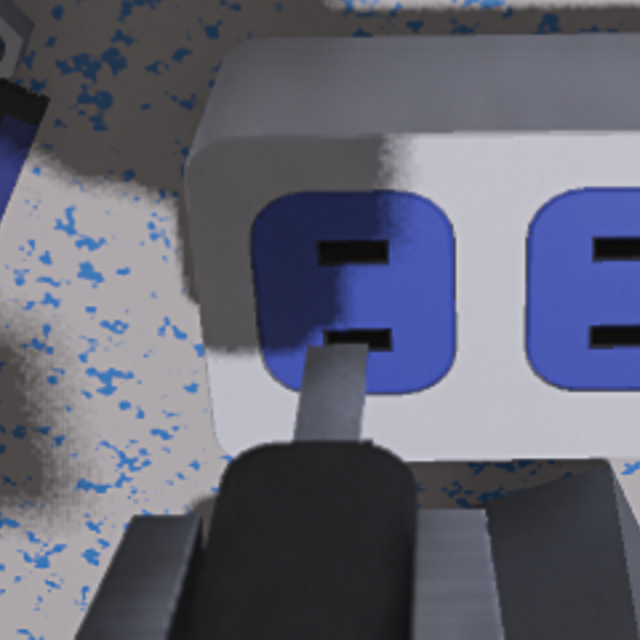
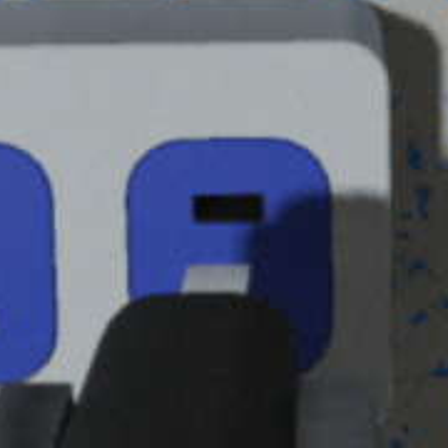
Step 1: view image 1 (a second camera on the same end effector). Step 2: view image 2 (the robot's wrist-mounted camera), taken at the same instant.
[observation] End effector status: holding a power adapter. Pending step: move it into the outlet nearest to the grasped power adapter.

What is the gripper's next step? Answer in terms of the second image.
It's lined up and straight, so slide it straight in.
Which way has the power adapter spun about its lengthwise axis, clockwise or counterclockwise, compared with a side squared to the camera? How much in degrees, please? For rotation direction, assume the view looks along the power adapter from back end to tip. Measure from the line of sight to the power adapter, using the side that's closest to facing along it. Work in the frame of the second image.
11° counterclockwise
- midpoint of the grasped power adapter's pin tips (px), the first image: (341, 396)
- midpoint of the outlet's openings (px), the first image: (355, 297)
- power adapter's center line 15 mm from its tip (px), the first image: (329, 506)
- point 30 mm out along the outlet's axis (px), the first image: (334, 493)
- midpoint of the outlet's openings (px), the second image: (229, 261)
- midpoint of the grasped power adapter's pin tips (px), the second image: (220, 330)
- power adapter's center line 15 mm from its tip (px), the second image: (206, 408)
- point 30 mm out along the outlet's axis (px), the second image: (204, 398)
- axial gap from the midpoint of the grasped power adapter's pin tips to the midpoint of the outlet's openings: 16.7 mm
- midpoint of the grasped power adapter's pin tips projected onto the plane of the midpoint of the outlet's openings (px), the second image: (233, 261)
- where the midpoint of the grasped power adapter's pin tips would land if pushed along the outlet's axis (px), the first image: (352, 297)
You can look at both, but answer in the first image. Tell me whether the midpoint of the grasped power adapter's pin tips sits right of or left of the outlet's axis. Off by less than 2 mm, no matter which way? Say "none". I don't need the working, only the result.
none
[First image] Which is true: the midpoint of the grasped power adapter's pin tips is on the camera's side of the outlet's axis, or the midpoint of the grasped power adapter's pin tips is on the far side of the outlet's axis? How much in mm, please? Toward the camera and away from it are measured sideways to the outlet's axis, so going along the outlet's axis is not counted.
0.1 mm to the far side
